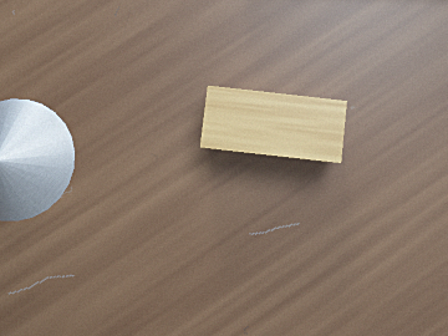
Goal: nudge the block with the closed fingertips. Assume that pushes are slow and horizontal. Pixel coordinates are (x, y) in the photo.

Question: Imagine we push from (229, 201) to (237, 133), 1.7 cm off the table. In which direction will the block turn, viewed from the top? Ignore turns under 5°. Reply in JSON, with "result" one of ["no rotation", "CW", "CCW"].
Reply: {"result": "CW"}
